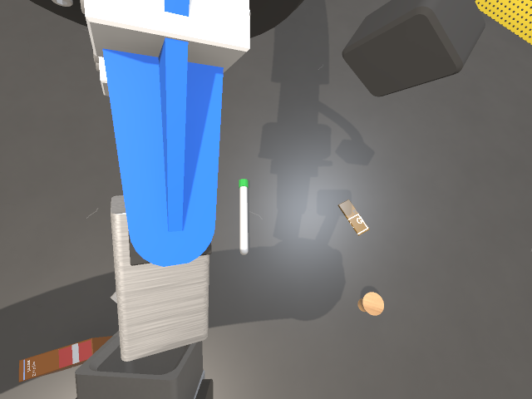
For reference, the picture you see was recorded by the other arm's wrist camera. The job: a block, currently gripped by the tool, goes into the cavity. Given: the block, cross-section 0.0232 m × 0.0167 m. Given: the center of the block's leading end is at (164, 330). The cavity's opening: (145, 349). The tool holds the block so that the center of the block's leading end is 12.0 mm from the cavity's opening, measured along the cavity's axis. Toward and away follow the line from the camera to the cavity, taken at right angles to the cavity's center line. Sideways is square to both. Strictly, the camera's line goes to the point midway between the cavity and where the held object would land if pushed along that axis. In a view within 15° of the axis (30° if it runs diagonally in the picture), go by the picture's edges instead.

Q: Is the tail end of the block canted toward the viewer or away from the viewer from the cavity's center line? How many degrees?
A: toward, 9 deg

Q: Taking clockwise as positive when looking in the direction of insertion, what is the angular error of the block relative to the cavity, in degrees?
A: -32°

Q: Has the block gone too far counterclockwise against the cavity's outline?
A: Yes

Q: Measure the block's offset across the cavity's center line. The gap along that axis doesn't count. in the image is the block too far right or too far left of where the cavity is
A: too far right

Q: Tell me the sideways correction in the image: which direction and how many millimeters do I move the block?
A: Left, 6 mm

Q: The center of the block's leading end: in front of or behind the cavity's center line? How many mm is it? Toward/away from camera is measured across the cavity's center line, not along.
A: in front, 12 mm

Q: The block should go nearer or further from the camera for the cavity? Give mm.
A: Further, 12 mm.

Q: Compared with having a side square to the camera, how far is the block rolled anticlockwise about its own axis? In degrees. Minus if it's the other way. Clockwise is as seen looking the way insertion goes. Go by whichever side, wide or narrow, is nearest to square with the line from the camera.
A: 7

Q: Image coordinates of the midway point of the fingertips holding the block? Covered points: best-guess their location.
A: (167, 248)

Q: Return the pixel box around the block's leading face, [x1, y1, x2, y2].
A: [120, 306, 209, 363]

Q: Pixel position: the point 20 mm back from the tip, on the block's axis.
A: (162, 271)

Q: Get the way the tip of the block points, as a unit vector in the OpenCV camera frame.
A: [-0.07, 0.97, 0.25]

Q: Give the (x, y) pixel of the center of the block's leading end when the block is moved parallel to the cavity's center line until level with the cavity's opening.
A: (165, 367)
